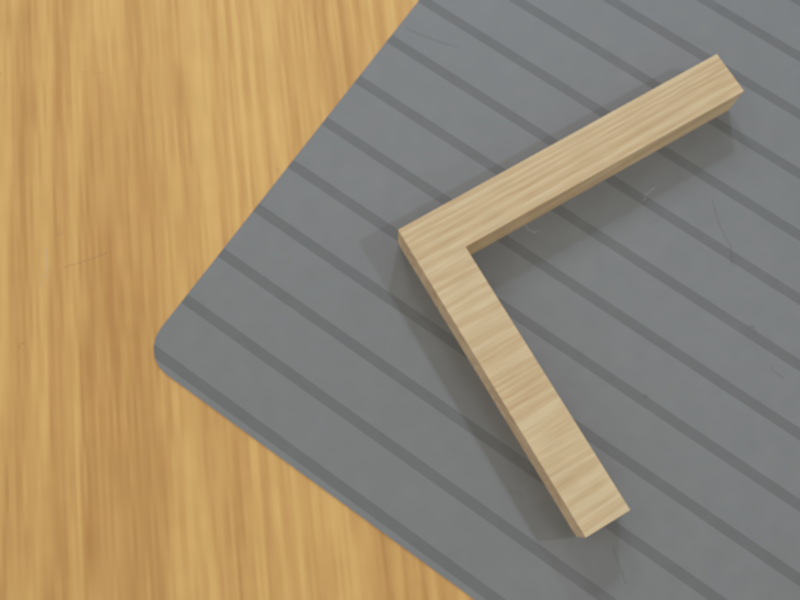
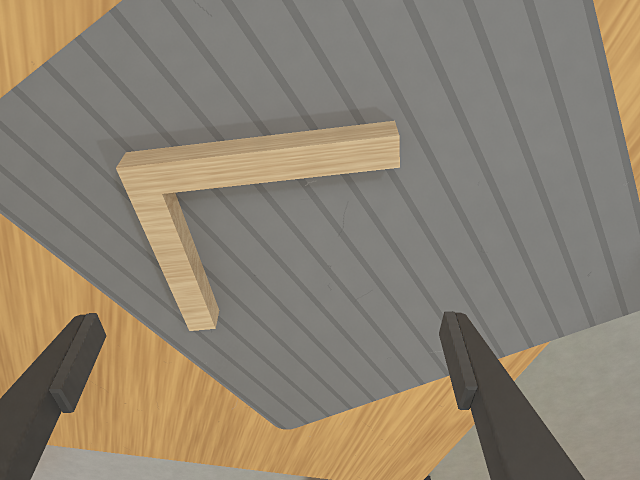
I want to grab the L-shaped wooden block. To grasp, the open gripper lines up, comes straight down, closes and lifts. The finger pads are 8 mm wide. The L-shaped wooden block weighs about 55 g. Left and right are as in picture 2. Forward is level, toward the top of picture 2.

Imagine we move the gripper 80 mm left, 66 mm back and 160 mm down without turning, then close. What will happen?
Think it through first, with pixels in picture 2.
Open fingertips: [92, 188] and [227, 188]
Their height above the table: 10 mm
Way in: clear.
The fingers overlap it by 8 mm from their tips.
Width at the pads: 19 mm
Once gripped, the pads press on it head-on.
Weight: about 55 g
Center of mass: [222, 207], 39 mm horizontally from the middle of where it's gripped
The pads can hold that.
Answer: It's held firmly, and lifts cleanly.
